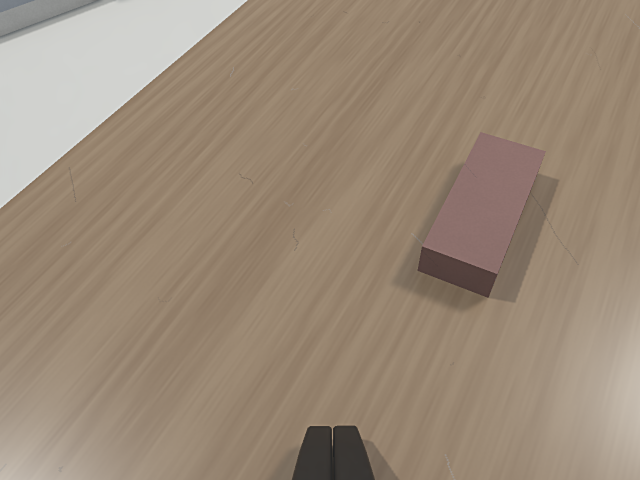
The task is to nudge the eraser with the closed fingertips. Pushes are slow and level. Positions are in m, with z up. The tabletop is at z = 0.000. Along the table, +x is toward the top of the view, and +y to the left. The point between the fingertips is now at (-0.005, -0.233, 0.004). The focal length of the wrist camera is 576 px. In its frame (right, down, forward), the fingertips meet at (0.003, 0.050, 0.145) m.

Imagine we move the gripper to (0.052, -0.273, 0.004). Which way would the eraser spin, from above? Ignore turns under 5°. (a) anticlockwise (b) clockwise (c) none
c

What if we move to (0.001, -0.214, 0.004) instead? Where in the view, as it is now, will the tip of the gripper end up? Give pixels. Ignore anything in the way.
(255, 415)

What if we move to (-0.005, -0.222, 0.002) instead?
(286, 441)

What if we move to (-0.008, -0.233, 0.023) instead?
(332, 417)
